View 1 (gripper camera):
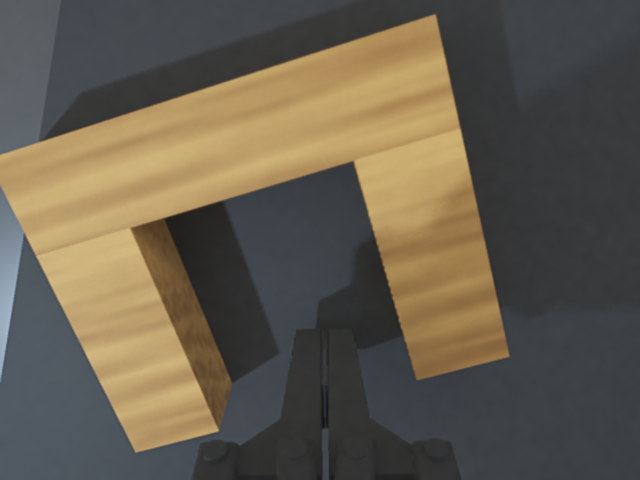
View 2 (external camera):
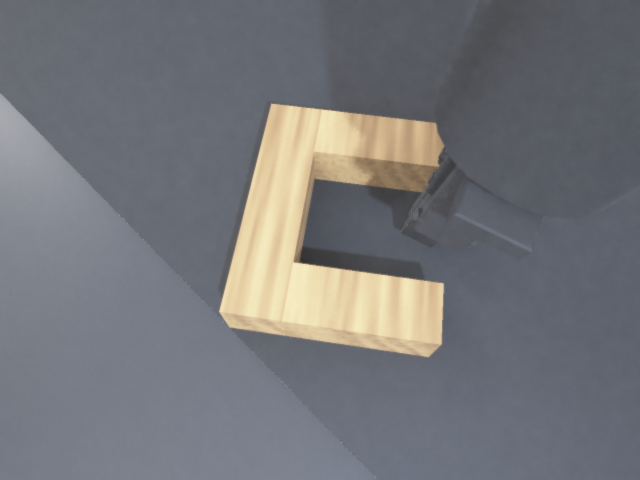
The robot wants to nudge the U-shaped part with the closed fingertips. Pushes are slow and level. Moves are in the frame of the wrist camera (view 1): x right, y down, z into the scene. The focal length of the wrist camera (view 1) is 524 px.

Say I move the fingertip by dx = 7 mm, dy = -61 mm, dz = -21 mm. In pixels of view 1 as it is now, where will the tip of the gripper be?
(357, 99)

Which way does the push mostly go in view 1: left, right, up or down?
up

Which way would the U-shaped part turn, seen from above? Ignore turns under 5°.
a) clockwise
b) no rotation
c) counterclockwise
c
